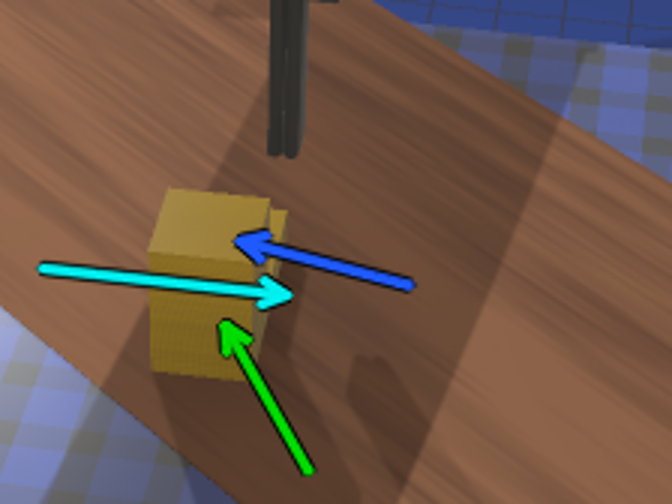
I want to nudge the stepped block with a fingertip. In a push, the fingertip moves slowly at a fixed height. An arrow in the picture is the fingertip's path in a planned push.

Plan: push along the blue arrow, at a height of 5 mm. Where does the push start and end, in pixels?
From (409, 285) to (240, 241)

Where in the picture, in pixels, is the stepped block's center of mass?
(215, 278)

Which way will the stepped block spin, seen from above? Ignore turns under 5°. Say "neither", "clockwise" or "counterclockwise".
counterclockwise
